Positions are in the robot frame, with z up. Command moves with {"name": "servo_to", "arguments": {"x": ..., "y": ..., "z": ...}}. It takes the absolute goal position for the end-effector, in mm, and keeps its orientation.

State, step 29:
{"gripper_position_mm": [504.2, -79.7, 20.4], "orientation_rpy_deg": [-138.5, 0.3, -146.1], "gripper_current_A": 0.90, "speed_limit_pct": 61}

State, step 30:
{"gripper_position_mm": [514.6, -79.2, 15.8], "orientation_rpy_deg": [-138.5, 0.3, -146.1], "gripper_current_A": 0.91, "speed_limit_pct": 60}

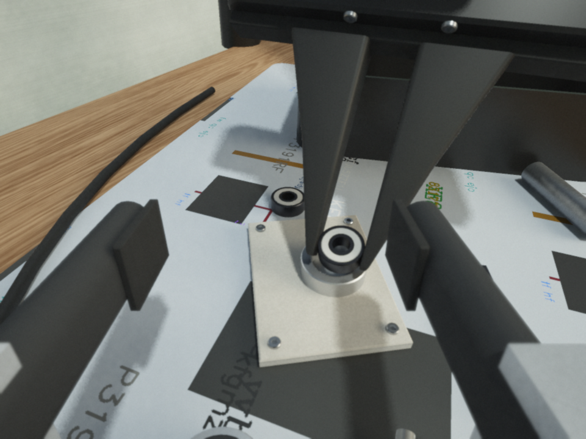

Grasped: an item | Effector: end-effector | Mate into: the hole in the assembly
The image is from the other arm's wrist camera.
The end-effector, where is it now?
[514.6, -79.2, 15.8]

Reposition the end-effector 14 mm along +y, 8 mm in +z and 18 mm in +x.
{"name": "servo_to", "arguments": {"x": 532.6, "y": -65.2, "z": 23.8}}

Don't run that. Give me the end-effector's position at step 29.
[504.2, -79.7, 20.4]
